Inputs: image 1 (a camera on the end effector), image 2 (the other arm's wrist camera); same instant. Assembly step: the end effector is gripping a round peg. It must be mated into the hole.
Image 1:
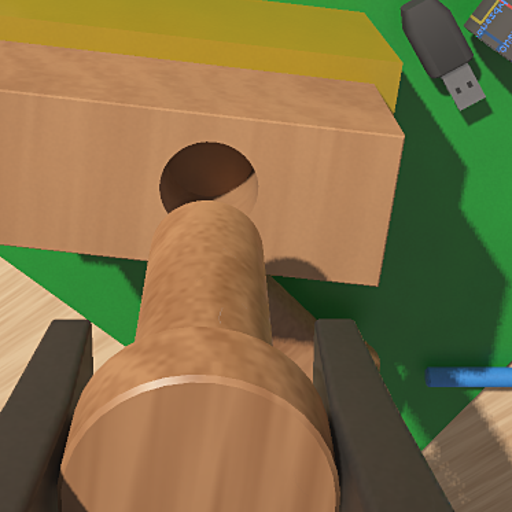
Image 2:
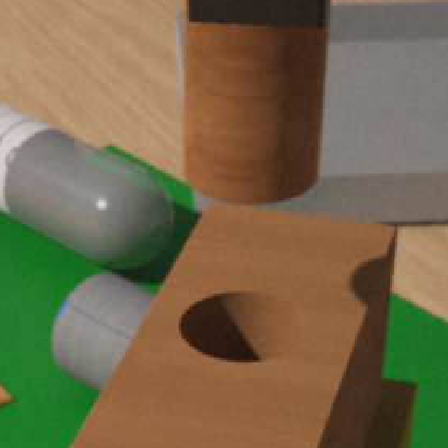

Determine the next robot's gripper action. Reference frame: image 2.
It's lined up and straight, so guide it straight in.

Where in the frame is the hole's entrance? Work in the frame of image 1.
[208, 188]

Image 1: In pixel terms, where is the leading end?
[206, 252]

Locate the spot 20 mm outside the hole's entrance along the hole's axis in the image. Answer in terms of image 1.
[207, 238]

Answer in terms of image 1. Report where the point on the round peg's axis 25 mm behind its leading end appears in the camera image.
[203, 346]

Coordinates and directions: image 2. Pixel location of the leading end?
[250, 171]

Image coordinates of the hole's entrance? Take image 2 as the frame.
[243, 325]

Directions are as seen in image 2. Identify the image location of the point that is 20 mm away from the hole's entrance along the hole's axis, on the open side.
[247, 200]

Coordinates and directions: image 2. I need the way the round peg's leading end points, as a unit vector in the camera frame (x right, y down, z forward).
[0.03, 0.78, 0.62]

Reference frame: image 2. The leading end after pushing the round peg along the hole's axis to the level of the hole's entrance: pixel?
[245, 325]

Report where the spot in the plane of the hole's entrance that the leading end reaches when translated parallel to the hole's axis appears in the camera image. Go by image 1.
[208, 189]
